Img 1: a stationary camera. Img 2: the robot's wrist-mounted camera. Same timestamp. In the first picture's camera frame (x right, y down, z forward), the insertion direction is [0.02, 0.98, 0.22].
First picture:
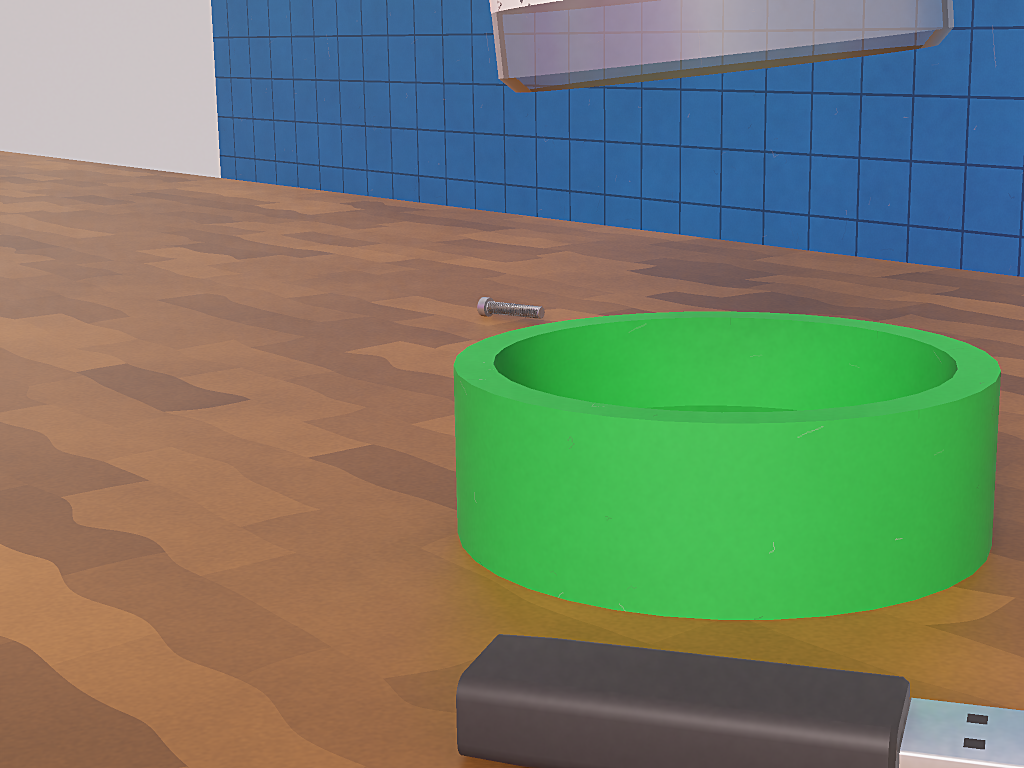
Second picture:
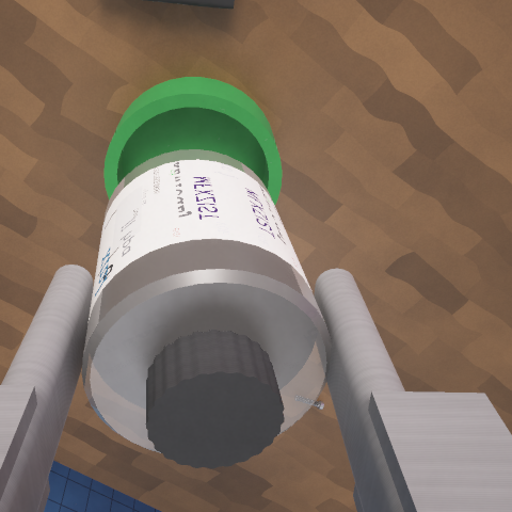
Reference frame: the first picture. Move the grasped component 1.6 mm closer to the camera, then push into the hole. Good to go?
No. That move goes the wrong way. Swing the grasped component's rear end 5.6° right, pivoting on its leading end. Move the grasped component 1.6 mm farther from the camera. Then push it straight in.
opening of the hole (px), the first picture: (721, 358)
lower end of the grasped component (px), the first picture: (722, 68)
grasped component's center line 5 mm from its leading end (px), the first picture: (719, 29)
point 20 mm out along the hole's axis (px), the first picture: (723, 211)
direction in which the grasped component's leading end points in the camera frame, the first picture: [0.11, 0.97, 0.20]
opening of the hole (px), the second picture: (192, 179)
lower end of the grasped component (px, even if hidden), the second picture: (190, 225)
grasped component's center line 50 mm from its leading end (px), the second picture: (203, 324)
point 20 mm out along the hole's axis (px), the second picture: (191, 203)
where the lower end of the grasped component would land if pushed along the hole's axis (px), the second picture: (193, 176)
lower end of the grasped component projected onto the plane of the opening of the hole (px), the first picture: (719, 360)

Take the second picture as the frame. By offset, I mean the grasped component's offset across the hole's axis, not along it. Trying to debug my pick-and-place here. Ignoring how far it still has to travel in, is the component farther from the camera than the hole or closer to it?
Closer

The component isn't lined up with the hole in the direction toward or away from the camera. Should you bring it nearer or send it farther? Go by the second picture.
Farther
